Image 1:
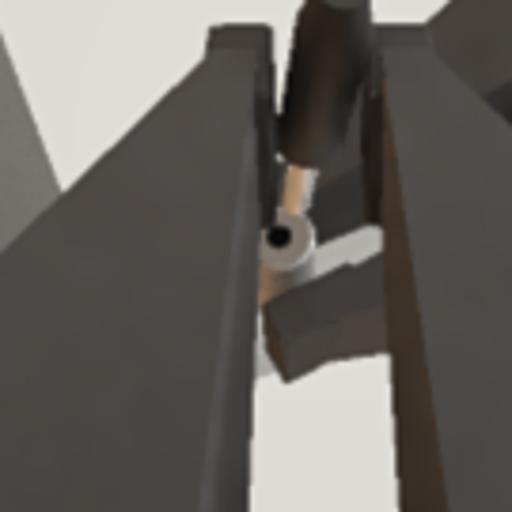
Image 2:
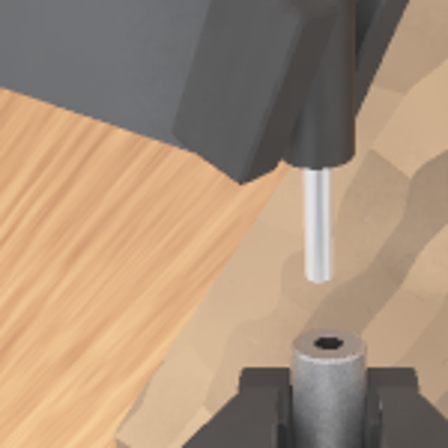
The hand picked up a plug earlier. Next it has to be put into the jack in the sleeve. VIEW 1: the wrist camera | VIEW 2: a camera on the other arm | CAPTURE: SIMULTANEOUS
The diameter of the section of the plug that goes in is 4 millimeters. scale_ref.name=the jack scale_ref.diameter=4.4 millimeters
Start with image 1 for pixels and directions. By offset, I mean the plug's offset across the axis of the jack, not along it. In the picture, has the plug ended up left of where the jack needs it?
No

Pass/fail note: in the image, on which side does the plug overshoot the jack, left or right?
Right

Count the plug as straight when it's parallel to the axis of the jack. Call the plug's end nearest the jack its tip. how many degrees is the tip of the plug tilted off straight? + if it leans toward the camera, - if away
+2°

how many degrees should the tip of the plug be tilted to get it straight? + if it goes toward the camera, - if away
-2°

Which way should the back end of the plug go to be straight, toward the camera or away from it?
Toward the camera, by 2°.

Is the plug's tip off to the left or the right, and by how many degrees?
The left, 8°

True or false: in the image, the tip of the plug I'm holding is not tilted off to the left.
False
